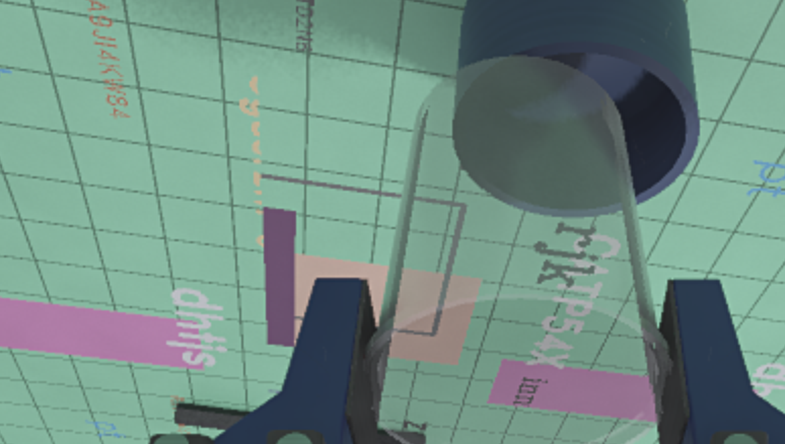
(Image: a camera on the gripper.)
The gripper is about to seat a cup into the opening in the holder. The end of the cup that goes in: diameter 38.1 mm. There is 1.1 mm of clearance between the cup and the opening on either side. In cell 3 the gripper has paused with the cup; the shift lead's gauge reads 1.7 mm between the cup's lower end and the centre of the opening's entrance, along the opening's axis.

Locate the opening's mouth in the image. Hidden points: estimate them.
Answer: [575, 138]

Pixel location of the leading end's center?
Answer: [518, 142]

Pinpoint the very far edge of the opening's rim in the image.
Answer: [572, 210]

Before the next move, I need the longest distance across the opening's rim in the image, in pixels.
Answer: 221

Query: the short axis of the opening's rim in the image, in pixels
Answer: 156

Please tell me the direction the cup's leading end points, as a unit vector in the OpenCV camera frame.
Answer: [0.00, -0.78, 0.62]

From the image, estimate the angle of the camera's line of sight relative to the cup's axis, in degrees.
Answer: 42

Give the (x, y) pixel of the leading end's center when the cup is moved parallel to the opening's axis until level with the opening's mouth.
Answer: [518, 136]

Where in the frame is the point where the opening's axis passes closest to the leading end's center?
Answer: [575, 145]

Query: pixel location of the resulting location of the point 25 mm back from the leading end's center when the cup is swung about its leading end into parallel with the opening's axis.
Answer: [514, 251]

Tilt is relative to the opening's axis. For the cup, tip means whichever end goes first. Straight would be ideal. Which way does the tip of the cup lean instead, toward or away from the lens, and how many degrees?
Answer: Away from the lens, 4°

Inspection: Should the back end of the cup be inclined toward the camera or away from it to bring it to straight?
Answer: The back end should be inclined 4° away from the camera.
